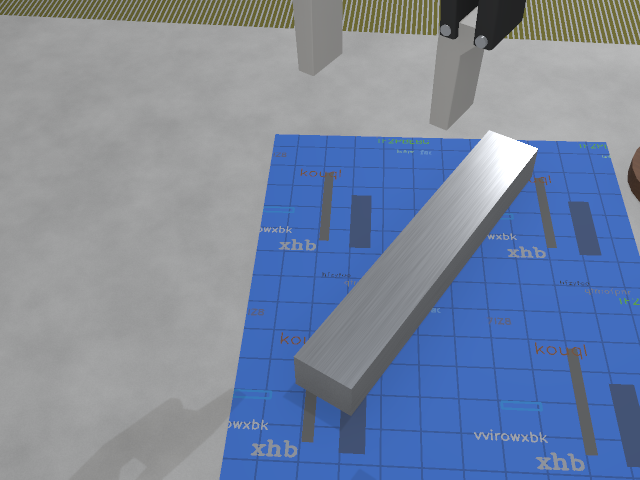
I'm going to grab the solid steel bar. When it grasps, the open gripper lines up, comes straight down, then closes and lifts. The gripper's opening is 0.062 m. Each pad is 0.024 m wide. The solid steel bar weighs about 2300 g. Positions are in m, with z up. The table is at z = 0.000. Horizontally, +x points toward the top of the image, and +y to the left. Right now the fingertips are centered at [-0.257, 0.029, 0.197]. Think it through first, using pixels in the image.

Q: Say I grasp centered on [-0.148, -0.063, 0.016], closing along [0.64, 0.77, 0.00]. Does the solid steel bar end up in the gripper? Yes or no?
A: Open fingertips: [456, 188] and [531, 226]
Their height above the table: 0.016 m
Way in: a finger hits the solid steel bar at [444, 182].
Answer: No
